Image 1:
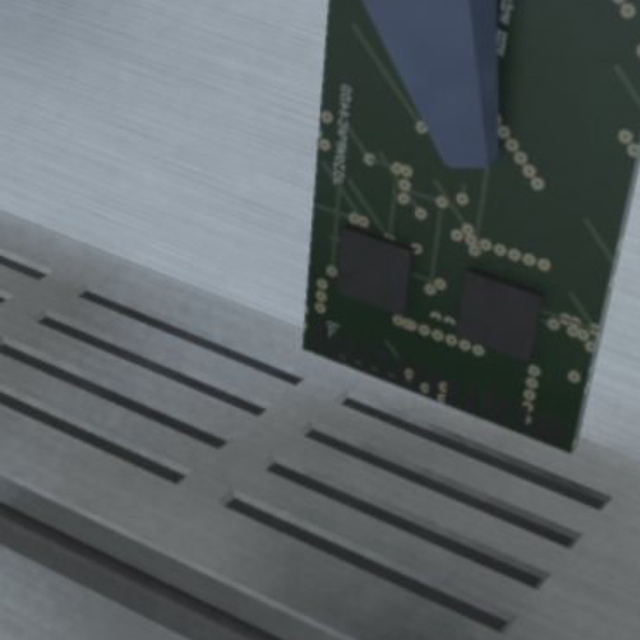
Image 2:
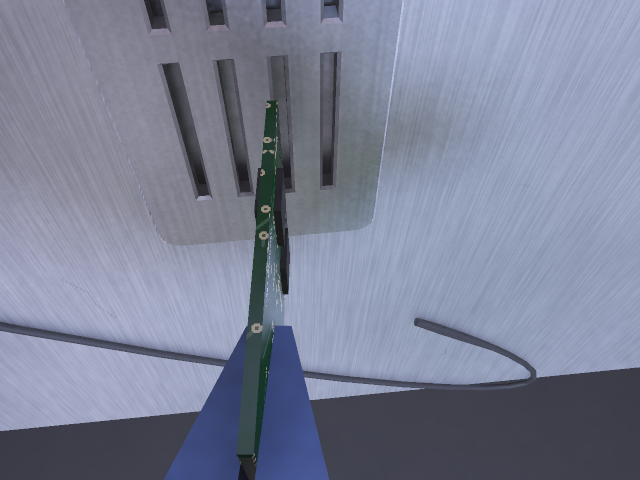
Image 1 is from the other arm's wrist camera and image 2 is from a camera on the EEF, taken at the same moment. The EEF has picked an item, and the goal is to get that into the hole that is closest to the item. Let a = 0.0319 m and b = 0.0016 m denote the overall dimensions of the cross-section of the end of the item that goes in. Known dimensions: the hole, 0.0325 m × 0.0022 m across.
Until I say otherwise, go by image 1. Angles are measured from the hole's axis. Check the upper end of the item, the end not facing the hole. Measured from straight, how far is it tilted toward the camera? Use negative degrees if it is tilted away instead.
6°
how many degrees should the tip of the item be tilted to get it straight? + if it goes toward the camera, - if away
+6°
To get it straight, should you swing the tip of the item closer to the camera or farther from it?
closer
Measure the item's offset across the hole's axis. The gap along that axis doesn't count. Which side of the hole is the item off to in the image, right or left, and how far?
Left, 1.9 mm
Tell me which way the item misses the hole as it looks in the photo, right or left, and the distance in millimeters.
Left, 1.9 millimeters
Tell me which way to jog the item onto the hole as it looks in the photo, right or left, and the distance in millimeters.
Right, 1.9 millimeters
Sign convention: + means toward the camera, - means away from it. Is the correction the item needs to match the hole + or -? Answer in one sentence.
The correction is -.
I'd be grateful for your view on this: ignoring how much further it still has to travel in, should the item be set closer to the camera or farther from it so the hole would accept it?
farther
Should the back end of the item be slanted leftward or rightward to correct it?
It should be slanted rightward.
